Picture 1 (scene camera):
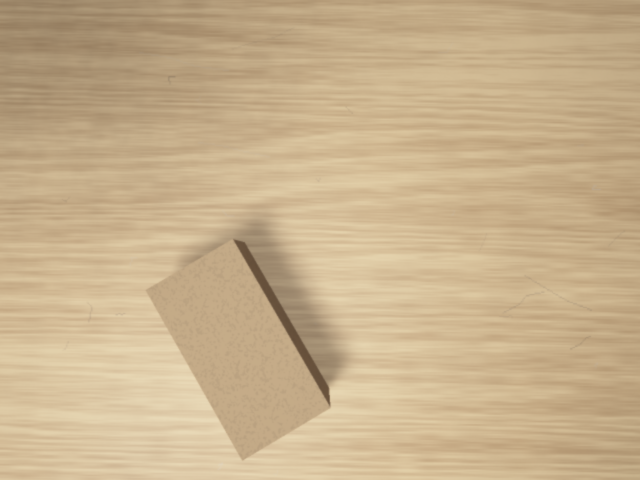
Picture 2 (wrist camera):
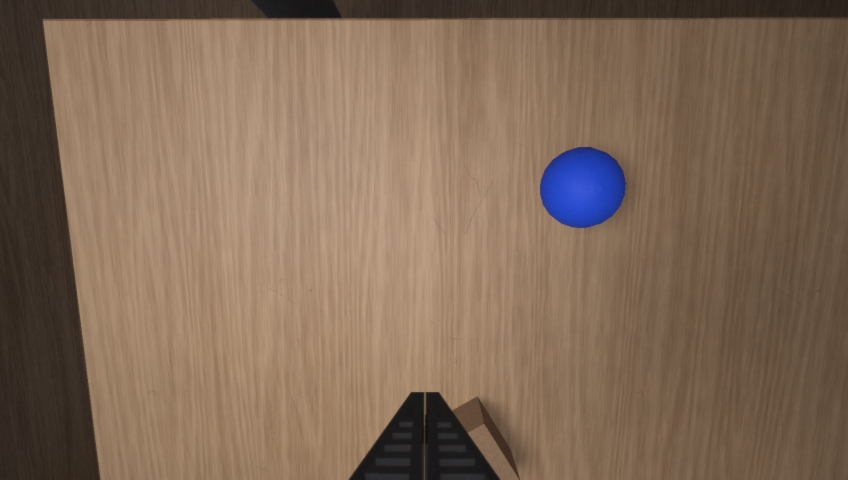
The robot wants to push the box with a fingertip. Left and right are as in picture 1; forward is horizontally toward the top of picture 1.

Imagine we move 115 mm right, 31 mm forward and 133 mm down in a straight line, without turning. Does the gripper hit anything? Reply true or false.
false
